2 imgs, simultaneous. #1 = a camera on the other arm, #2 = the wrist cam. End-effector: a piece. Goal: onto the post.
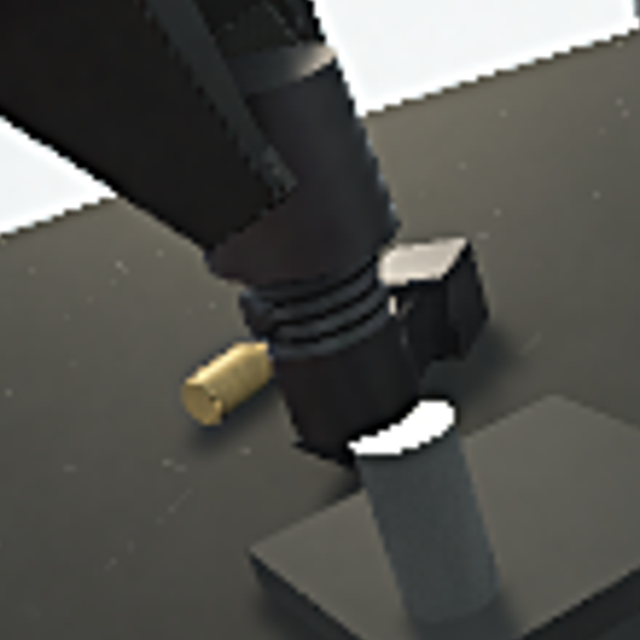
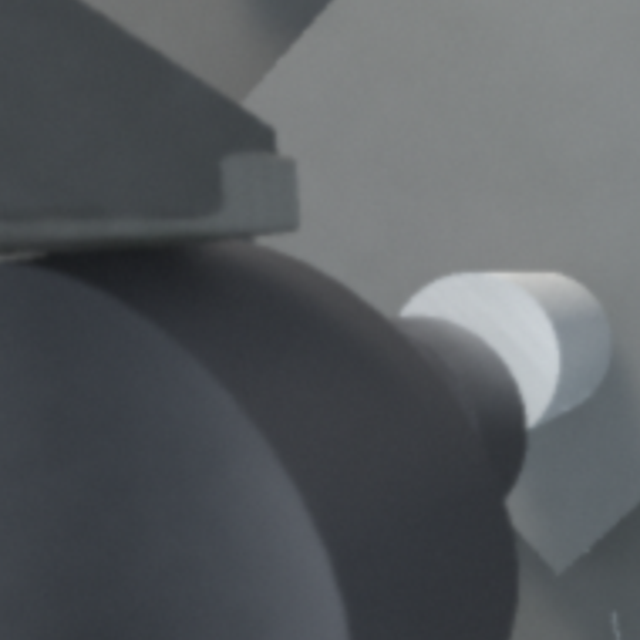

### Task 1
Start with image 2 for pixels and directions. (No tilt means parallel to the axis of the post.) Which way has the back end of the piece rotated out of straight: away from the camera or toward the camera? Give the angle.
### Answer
Away from the camera, 2°

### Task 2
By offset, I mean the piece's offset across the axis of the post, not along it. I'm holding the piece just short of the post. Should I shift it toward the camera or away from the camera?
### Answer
I should shift it toward the camera.

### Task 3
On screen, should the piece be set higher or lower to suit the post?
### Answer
higher
